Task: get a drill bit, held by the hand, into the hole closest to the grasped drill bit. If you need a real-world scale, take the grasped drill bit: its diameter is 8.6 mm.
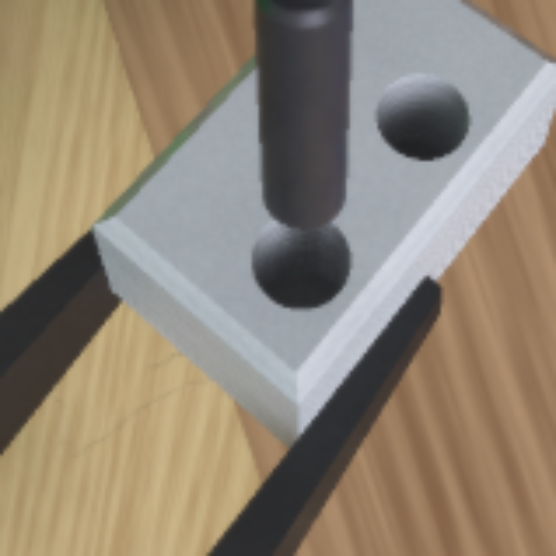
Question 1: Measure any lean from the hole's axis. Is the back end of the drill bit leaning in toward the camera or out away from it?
away
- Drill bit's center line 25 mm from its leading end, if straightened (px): [305, 84]
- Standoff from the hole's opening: 18.8 mm
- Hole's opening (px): [301, 259]
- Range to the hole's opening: 16.5 cm
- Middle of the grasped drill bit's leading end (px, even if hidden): [304, 195]
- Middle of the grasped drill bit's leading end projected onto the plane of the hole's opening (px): [303, 261]
